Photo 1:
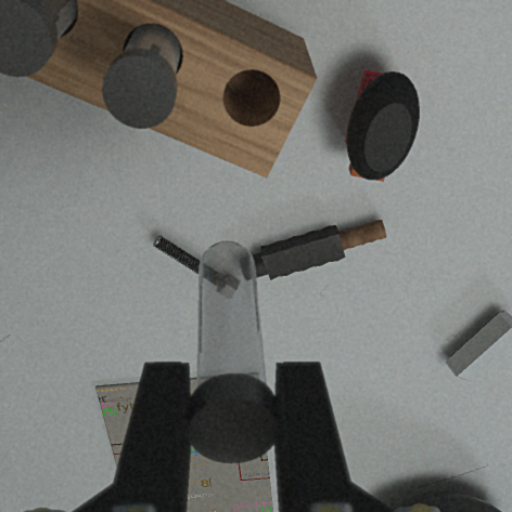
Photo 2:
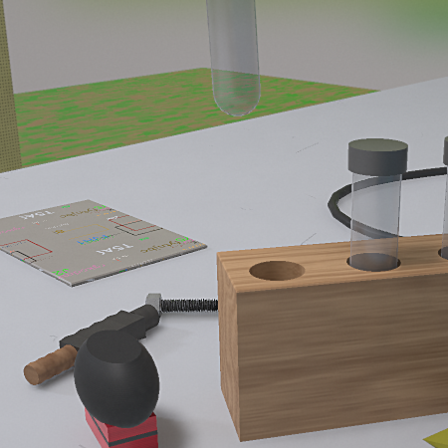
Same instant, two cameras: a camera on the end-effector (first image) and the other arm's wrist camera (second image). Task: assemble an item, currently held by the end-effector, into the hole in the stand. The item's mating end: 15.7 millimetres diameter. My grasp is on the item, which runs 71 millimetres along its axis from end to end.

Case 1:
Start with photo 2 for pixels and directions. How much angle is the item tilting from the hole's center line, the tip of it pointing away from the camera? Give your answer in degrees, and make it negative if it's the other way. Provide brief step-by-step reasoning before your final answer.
If it were straight, the item would be seen about 79° from end-on
It's seen about 80° from end-on
Its back end leans 80 - 79 = 1° further from the camera, so its tip points nearer to the camera
Answer: -1
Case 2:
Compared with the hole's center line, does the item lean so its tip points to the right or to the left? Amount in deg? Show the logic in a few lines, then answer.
Tip at (238, 115)
30 mm back along its center line: (232, 22)
If it were straight, that would be at (236, 22)
The difference has a component of 4.4 px to the left
At about 3.12 px/mm, that's 4.4 / 3.12 = 1.4 mm
Its back end leans asin(1.4 / 30) = 3° that way, so its tip points to the right
Answer: Right, 3°
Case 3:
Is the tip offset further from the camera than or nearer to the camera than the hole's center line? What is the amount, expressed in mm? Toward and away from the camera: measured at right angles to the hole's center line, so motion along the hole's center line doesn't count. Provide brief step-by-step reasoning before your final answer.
Photo 2: tip at (238, 115), hole at (277, 270)
Photo 1: tip at (226, 254), hole at (251, 98)
Let g be the gap along the axis, d the offset away from photo 2's camera, and s the offset to the right in photo 2
s ≈ -12.0 mm
In photo 2 it looks 51.9 mm out along the axis: 0.93 g + 0.36 d + 0.01 s = 51.9
In photo 1 it looks -10.3 mm across the axis (right is positive): -0.65 d - 0.76 s = -10.3
Solving: g = 44.4 mm, d = 29.9 mm
Answer: Further, 29.9 mm
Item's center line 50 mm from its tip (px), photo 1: (231, 367)
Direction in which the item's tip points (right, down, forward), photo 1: [-0.06, -0.58, 0.81]
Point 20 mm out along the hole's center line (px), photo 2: (276, 210)
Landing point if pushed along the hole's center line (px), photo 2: (241, 240)
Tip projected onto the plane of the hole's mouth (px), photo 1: (227, 190)
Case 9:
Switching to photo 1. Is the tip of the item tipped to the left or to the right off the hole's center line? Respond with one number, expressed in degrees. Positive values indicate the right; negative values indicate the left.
-2
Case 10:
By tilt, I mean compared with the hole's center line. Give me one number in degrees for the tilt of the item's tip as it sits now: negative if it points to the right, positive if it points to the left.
+2°
